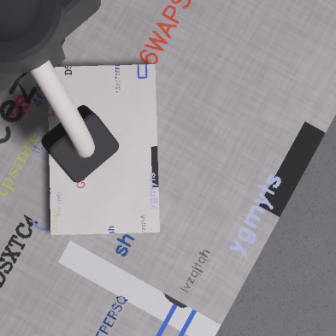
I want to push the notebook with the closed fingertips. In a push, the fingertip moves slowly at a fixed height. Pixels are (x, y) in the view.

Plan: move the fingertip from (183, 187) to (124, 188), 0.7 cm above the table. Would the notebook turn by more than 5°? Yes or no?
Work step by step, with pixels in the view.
In the view, it goes mostly left.
The center of mass is at (103, 149).
The push's line passes below the center of mass.
Pushing left, below the center of mass, turns it clockwise.
Answer: Yes
